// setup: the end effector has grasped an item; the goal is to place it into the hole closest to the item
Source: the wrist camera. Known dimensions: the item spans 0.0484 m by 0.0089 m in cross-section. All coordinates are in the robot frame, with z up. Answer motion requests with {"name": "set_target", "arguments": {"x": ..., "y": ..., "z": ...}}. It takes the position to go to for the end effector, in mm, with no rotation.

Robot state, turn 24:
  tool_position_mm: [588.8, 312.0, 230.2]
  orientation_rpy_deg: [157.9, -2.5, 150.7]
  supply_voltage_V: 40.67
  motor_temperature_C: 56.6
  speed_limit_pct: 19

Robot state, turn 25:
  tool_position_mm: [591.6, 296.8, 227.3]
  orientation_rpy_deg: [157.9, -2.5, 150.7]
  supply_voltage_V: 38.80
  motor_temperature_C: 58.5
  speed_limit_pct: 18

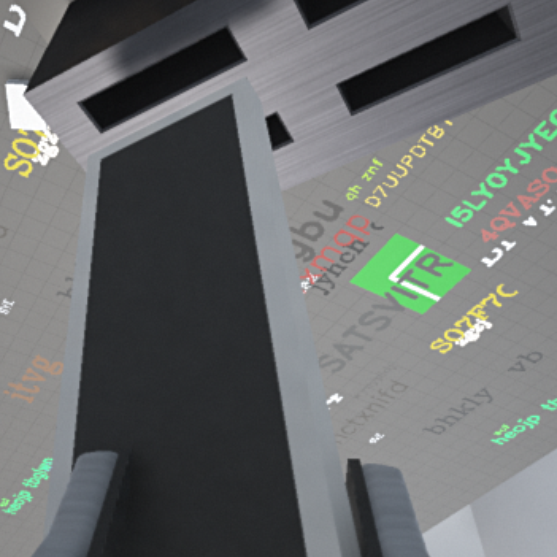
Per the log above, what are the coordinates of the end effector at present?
[591.6, 296.8, 227.3]
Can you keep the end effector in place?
{"name": "set_target", "arguments": {"x": 591.6, "y": 296.8, "z": 227.3}}
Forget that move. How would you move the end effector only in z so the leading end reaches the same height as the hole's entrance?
{"name": "set_target", "arguments": {"x": 591.6, "y": 296.8, "z": 202.6}}
